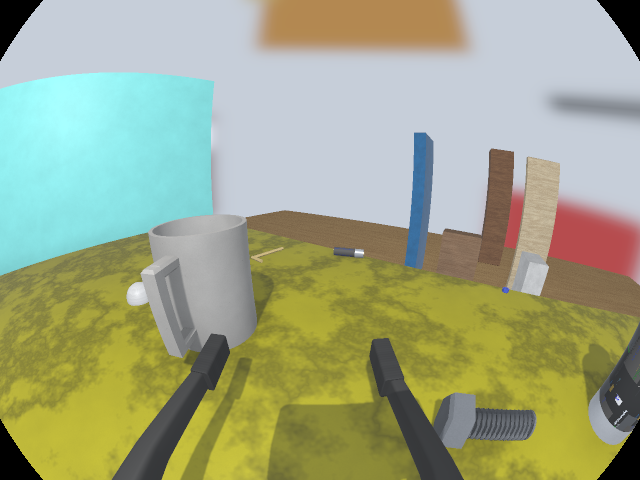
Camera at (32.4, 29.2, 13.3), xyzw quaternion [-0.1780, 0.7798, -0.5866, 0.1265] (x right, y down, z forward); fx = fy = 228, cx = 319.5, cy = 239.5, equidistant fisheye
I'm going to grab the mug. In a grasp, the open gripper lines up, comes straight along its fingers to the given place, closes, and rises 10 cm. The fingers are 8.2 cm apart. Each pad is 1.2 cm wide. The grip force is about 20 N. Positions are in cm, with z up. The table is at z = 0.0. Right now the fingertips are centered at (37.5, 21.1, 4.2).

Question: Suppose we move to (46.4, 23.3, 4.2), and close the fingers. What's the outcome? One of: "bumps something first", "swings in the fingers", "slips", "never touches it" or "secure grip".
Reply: secure grip

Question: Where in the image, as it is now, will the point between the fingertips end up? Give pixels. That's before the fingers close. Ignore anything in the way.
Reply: (176, 317)

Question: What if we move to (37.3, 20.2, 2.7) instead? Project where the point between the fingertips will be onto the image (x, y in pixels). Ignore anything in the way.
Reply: (308, 357)

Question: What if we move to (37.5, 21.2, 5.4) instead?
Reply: (296, 334)
